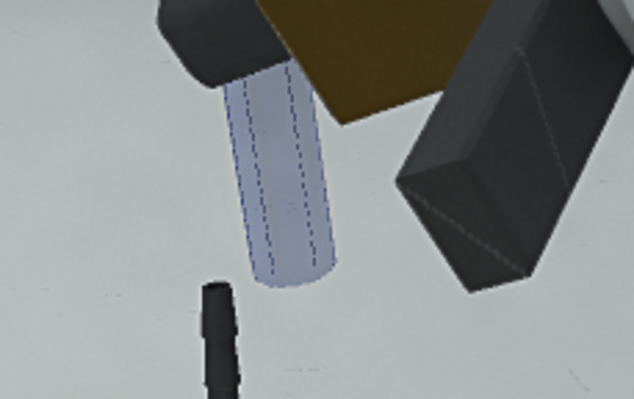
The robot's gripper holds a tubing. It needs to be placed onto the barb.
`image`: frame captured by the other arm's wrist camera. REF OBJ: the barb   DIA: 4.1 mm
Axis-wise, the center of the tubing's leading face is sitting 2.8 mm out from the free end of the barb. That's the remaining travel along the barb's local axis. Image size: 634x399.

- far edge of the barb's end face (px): (216, 281)
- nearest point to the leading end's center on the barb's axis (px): (215, 263)

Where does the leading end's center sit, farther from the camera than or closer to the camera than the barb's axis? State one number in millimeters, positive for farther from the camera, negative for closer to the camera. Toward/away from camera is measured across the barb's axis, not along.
-4.1

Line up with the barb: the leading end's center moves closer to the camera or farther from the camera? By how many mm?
farther, 4.1 mm
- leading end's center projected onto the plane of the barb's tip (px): (295, 293)
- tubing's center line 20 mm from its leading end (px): (269, 101)
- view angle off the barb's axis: 68°
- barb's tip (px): (216, 286)

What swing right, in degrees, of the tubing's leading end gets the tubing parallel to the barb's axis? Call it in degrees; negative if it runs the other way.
-5

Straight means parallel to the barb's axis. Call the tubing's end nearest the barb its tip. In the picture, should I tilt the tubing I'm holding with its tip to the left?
Yes

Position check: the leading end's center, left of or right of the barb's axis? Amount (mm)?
right, 8.4 mm
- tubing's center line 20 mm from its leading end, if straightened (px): (286, 92)
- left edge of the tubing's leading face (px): (253, 276)
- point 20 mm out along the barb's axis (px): (205, 115)

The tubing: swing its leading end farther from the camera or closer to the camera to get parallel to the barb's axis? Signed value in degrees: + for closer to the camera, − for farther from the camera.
6
